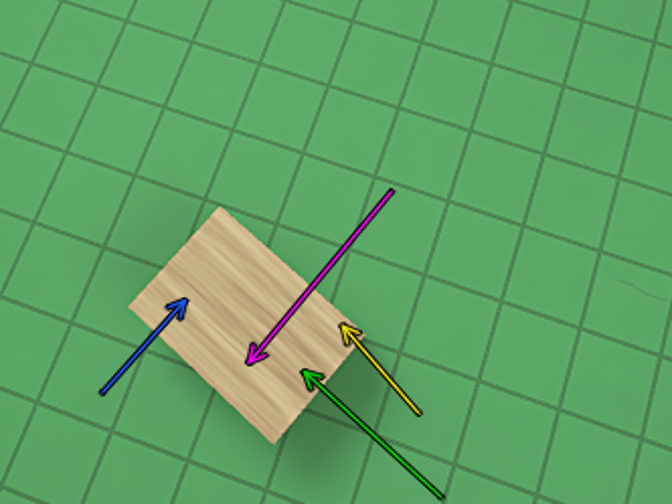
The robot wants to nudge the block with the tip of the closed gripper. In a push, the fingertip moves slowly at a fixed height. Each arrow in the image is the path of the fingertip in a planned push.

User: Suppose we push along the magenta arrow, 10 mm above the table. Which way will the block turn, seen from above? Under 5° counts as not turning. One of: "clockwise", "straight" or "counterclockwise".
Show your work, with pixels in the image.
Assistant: The push goes from (391, 191) to (249, 362).
In the image, it goes mostly down.
The center of mass is at (253, 321).
The push's line passes right of the center of mass.
Pushing down, right of the center of mass, turns it clockwise.
Answer: clockwise
